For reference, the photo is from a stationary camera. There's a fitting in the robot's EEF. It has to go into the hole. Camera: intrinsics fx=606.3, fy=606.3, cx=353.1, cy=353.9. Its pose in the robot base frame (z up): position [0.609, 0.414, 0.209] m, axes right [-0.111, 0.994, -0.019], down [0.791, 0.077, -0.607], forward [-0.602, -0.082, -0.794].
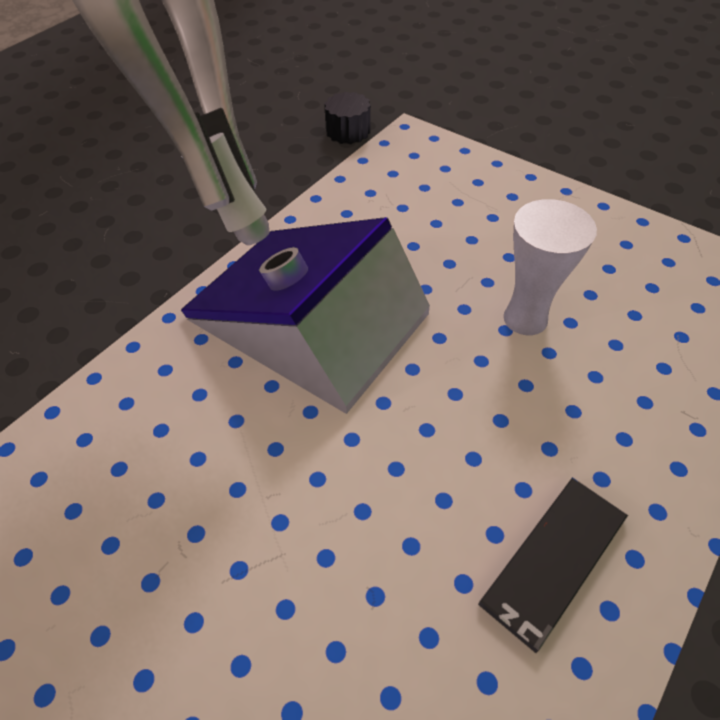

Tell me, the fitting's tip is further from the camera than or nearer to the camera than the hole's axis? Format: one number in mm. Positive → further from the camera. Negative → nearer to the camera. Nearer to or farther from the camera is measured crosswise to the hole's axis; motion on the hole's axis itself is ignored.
-22.1
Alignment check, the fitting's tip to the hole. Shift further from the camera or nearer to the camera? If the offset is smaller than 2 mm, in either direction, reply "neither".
further
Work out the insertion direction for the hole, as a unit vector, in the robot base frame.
[0.24, 0.45, -0.86]
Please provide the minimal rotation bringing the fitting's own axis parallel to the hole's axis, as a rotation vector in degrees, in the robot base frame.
[0, 0, 0]
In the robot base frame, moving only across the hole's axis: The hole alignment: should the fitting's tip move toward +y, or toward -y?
-y
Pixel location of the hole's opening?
(278, 260)
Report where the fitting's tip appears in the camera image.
(257, 237)
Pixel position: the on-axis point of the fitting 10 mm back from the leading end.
(242, 212)
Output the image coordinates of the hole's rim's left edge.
(264, 268)
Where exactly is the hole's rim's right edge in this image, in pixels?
(292, 251)
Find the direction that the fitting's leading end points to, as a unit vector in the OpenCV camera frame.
[0.43, 0.76, 0.50]
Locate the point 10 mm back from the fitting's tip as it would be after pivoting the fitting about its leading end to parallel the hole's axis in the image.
(242, 213)
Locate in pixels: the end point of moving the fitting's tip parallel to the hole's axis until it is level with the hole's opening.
(283, 280)
